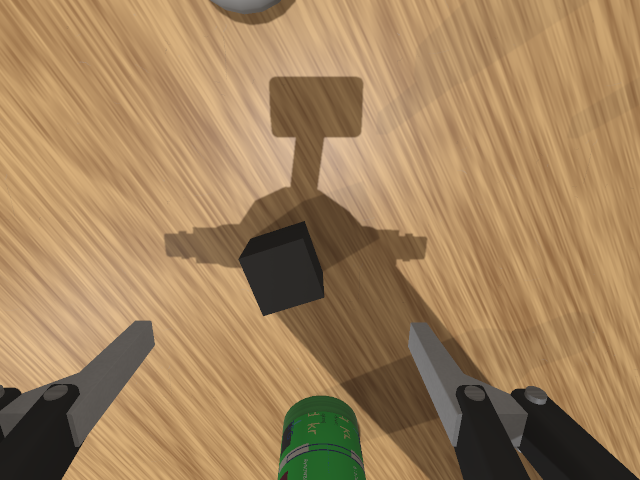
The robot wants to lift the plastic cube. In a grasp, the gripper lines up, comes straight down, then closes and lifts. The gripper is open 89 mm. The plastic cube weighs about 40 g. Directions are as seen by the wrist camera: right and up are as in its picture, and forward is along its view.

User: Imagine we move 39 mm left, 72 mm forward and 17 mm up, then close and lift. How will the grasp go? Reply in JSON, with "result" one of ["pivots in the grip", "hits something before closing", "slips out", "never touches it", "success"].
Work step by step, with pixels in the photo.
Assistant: Open fingertips: (147, 268) and (306, 269)
Their height above the table: 23 mm
Way in: a finger hits the plastic cube at (306, 286).
Answer: {"result": "hits something before closing"}
